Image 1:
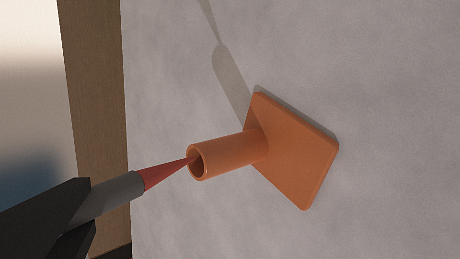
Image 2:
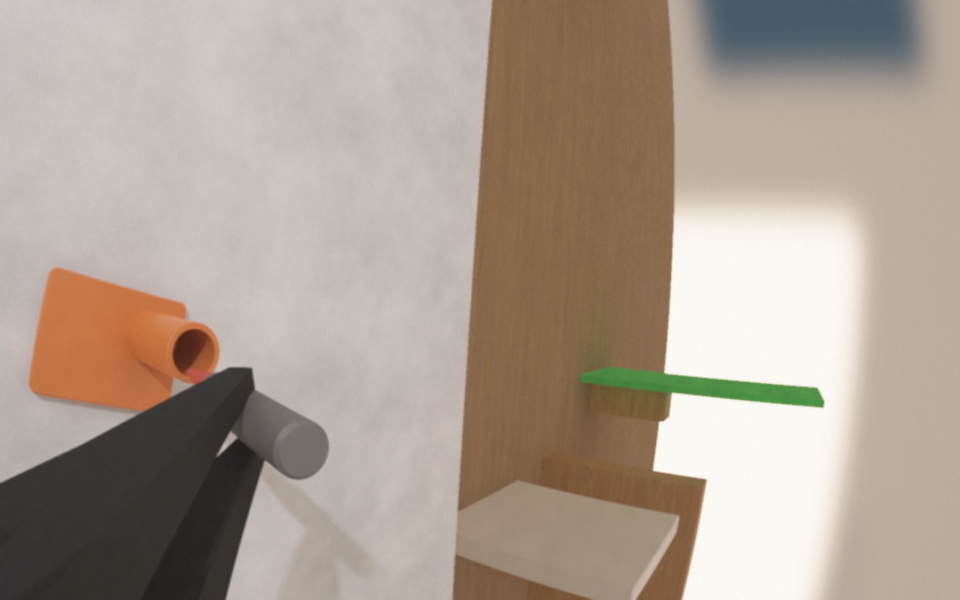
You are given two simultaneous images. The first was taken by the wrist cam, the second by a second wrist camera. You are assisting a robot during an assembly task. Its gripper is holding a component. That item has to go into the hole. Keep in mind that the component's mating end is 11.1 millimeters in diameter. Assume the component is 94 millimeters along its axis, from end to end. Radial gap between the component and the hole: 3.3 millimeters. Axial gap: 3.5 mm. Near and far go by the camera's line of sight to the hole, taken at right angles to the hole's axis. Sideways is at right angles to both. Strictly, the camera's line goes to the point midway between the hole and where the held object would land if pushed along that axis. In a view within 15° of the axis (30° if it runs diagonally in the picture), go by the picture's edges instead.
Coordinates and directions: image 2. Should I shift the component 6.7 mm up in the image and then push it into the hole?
Not yet. Tilt the component's tail end 3.7° up in the image and 10.7° farther from the camera, pivoting on its tip. Then make that move, and push it straight in.
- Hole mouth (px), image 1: (195, 162)
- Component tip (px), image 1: (193, 157)
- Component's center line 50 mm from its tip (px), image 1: (110, 194)
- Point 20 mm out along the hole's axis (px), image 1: (164, 172)
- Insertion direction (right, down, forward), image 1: [0.77, -0.18, 0.61]
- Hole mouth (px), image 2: (194, 353)
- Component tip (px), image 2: (189, 371)
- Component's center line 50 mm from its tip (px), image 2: (233, 403)
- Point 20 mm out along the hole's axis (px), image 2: (219, 361)
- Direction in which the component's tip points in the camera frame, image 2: [-0.72, -0.03, 0.70]
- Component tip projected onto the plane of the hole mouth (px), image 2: (185, 369)
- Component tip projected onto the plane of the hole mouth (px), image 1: (199, 156)
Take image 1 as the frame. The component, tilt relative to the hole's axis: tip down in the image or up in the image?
Up
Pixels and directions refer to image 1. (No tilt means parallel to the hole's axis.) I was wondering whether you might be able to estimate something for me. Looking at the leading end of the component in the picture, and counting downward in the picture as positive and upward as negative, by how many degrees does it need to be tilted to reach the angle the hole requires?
+6.4°
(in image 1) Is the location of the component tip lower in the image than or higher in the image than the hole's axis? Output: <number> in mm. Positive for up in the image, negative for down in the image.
3.0
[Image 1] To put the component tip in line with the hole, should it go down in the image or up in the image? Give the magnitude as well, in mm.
Down, 3.0 mm
